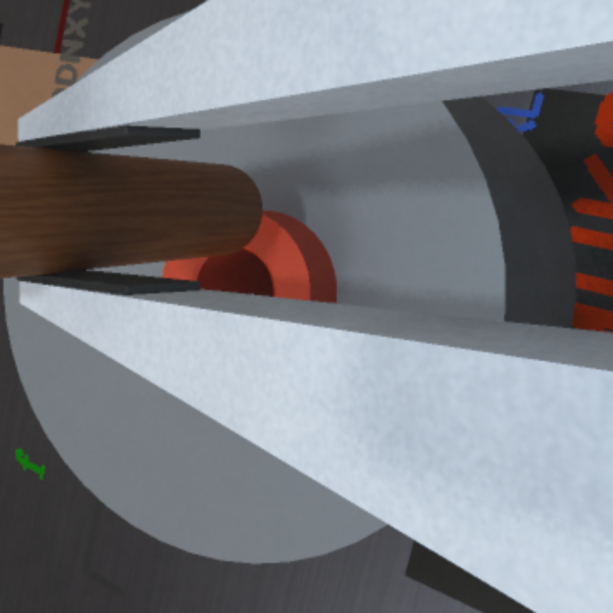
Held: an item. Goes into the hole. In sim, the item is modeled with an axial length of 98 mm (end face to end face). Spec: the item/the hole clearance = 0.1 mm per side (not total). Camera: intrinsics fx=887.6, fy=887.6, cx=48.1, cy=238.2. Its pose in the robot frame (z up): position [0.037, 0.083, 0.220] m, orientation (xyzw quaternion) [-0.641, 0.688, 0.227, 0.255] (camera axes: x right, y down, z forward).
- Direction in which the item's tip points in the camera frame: [0.58, -0.03, 0.81]
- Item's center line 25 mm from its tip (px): (153, 210)

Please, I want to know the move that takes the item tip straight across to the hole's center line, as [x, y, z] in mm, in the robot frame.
[-15.1, 4.7, 0.0]
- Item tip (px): (219, 209)
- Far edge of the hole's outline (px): (193, 288)

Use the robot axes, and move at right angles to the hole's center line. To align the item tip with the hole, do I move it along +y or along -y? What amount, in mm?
4.7 mm +y
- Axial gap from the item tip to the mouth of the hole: 11.4 mm

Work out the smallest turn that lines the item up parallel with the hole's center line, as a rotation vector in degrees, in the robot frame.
[-4, 3, 0]

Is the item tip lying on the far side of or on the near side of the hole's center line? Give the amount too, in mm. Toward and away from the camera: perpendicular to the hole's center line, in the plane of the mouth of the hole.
3.6 mm to the near side

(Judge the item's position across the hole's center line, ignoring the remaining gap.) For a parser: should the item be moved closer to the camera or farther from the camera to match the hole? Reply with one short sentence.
It should be moved farther from the camera.

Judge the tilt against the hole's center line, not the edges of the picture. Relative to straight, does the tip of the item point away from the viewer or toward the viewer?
away

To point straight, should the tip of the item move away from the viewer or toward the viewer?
toward
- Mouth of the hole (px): (231, 290)
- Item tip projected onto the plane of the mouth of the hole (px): (248, 212)
